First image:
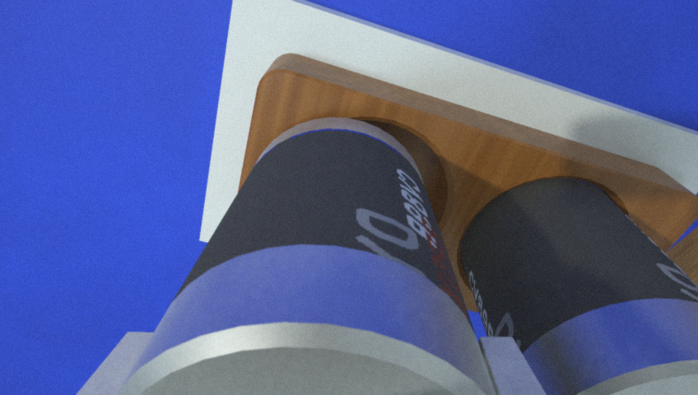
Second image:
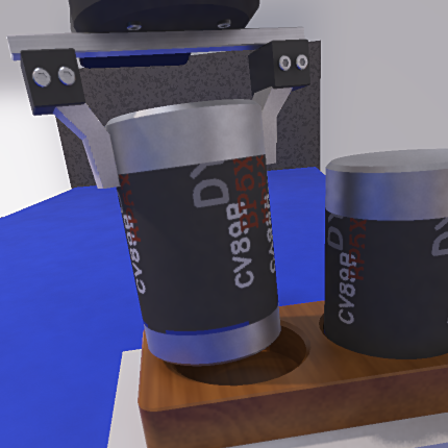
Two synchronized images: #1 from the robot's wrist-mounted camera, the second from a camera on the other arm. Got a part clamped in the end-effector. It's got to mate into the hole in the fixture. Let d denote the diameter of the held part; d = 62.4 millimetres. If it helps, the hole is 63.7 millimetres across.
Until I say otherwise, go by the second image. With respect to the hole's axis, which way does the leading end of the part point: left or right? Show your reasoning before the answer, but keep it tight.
Leading end at (214, 337)
50 mm back along its center line: (199, 231)
If it were straight, that would be at (203, 233)
The difference has a component of 4.2 px left
At about 2.33 px/mm, that's 4.2 / 2.33 = 1.8 mm
Its rear end leans asin(1.8 / 50) = 2° that way, so its leading end points right
Final answer: right
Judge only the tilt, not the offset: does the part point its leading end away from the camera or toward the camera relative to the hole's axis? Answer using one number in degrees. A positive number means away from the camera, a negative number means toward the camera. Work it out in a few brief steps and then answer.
Leading end at (214, 337)
50 mm back along its center line: (199, 231)
If it were straight, that would be at (203, 233)
The difference has a component of 2.2 px away from the camera
At about 0.55 px/mm, that's 2.2 / 0.55 = 4.0 mm
Its rear end leans asin(4.0 / 50) = 5° that way, so its leading end points toward the camera
Final answer: -5
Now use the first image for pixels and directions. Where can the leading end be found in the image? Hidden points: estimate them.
(336, 200)
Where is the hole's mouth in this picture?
(363, 202)
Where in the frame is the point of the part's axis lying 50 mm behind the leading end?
(327, 288)
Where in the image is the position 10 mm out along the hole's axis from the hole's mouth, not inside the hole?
(364, 216)
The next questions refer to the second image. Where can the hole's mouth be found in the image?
(238, 345)
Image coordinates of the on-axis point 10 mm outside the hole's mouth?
(236, 326)
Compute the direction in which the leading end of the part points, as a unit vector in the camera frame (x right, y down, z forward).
[0.13, 0.93, 0.33]
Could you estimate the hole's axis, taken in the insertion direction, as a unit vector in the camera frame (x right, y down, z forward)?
[0.09, 0.91, 0.41]
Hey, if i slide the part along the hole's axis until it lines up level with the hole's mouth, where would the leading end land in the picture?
(215, 347)
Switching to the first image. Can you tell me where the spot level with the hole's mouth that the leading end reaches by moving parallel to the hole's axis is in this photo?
(337, 192)
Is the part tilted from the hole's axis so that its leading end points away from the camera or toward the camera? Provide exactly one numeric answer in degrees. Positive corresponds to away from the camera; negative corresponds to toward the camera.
5
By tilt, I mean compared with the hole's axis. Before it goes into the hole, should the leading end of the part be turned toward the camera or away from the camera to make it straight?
toward
